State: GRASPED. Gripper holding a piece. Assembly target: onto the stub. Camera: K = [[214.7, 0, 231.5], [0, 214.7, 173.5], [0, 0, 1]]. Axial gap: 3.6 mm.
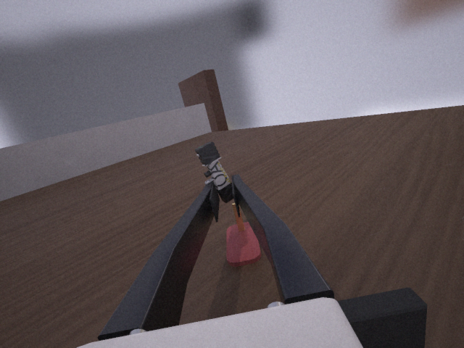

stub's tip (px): (235, 203)
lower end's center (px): (230, 198)
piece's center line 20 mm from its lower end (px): (219, 177)
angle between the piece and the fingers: 88°
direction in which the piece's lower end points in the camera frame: [0.40, 0.86, 0.32]
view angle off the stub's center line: 65°
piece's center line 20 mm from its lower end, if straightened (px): (224, 175)
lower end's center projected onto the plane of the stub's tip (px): (231, 202)
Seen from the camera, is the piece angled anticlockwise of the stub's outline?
Yes
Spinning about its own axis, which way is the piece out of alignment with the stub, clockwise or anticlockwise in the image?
It's out anticlockwise.
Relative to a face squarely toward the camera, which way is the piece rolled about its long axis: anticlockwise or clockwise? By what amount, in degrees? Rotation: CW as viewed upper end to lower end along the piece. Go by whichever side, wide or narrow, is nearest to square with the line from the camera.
Unclear from this view: somewhere between 4° anticlockwise and 37° anticlockwise. A closer look or another angle would help.
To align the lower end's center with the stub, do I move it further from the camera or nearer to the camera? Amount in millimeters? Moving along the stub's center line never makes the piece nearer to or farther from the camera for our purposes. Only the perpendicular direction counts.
3 mm nearer
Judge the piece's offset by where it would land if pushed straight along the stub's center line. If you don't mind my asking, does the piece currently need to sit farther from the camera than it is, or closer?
closer
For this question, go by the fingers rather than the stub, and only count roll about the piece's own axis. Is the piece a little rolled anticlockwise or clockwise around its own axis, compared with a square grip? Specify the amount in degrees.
Can't tell exactly from this view: probably between 10° anticlockwise and 43° anticlockwise. A closer look or another angle would help.
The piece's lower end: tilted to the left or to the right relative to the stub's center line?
right
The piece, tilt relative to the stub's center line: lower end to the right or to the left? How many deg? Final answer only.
11° right
